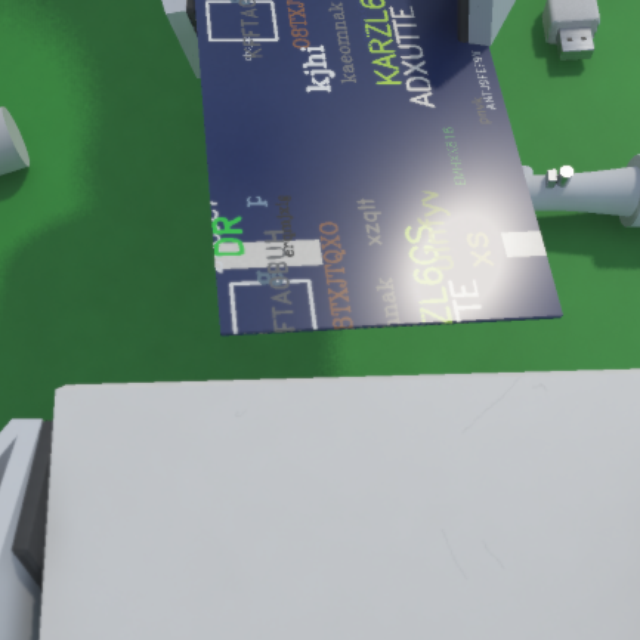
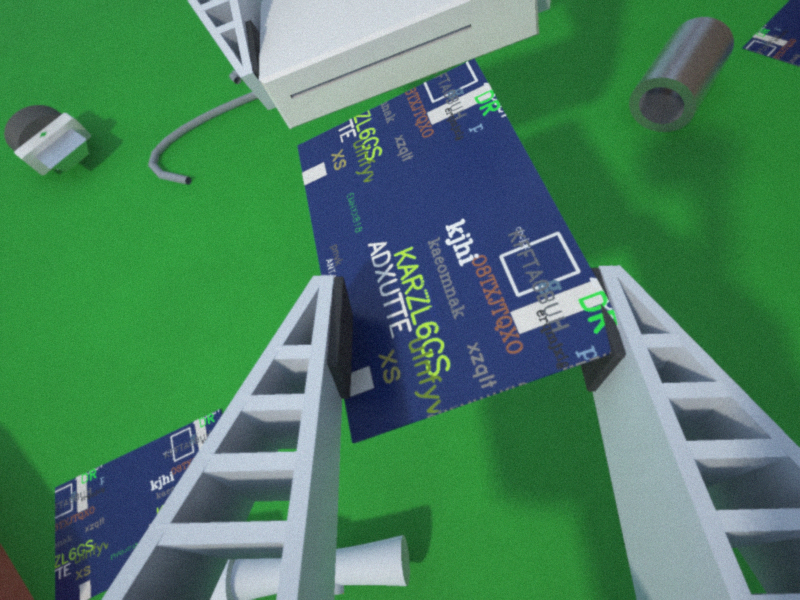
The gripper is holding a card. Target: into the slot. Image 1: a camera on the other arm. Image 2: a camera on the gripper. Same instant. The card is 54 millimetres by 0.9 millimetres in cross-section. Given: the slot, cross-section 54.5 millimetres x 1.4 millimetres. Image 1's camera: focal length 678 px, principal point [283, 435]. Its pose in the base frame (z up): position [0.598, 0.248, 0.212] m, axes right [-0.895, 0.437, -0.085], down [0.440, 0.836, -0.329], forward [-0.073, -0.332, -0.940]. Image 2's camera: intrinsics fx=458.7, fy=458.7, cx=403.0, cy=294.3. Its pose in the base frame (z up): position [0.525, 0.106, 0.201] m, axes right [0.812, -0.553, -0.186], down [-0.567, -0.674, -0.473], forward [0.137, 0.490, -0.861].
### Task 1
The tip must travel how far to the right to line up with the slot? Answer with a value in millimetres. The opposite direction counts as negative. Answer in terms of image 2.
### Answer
+1
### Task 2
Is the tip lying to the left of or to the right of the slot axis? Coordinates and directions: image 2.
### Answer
Left
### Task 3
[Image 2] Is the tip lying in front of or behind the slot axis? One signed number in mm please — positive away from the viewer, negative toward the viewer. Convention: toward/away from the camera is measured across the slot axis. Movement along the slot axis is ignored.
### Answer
+5
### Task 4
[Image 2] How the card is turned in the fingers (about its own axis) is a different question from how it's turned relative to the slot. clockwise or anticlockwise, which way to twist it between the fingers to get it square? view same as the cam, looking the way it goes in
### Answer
clockwise
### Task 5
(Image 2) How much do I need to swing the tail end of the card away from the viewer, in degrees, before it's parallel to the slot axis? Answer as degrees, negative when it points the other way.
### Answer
-3
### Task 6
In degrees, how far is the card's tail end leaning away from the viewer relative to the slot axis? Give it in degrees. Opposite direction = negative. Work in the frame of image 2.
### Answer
+3
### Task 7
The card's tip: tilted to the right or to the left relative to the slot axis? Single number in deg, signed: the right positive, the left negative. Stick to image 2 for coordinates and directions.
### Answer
-4
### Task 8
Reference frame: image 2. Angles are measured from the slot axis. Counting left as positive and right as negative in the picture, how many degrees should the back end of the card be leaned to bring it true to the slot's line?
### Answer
4°
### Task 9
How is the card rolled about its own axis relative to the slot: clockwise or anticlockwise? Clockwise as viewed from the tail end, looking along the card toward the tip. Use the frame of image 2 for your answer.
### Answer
Anticlockwise
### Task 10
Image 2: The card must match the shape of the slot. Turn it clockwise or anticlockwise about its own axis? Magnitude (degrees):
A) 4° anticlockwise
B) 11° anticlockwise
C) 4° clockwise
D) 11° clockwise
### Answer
C
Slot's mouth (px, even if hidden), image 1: [395, 392]
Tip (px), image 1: [396, 326]
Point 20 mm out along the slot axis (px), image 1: [384, 267]
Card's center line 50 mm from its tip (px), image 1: [352, 81]
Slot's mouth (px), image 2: [378, 63]
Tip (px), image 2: [382, 104]
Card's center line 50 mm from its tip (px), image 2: [431, 244]
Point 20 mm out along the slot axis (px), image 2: [388, 105]
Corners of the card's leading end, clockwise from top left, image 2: [301, 142], [469, 60], [470, 62], [302, 145]
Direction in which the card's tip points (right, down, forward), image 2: [-0.24, -0.83, 0.50]
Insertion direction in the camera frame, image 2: [-0.16, -0.82, 0.55]
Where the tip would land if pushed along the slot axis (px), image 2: [377, 79]
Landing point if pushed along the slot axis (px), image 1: [402, 402]
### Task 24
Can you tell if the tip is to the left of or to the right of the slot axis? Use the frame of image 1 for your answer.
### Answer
Right
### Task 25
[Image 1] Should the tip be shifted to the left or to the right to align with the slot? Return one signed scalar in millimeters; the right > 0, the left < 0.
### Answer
-1
